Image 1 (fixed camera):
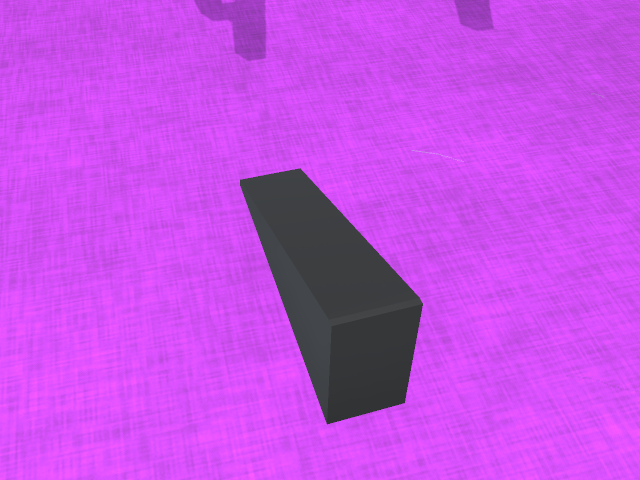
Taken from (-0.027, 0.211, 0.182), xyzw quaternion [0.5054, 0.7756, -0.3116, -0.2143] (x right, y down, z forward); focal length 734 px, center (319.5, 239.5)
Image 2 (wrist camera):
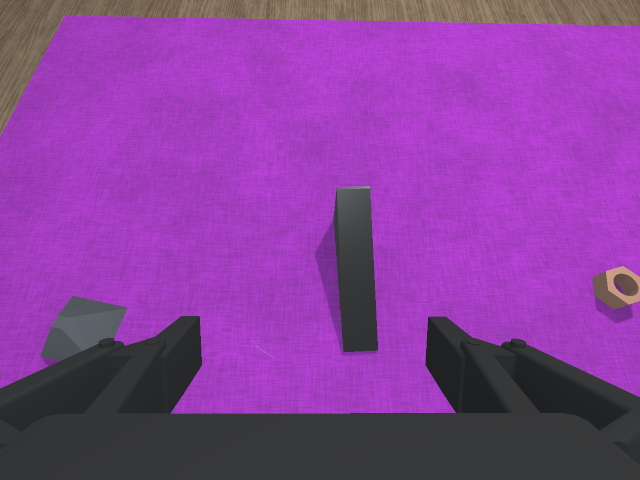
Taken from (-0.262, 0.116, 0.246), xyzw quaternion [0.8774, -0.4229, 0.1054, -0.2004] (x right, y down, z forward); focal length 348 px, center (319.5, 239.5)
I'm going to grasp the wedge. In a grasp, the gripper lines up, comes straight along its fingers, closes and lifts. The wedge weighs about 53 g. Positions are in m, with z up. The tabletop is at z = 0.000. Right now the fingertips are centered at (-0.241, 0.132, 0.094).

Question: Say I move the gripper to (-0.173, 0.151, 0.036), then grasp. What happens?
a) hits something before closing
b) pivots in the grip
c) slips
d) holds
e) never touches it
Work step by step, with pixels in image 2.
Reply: Open fingertips: (283, 255) and (429, 256)
Their height above the table: 0.036 m
Way in: clear.
Between the pads: nothing. They close 0.007 m short of it.
Answer: e
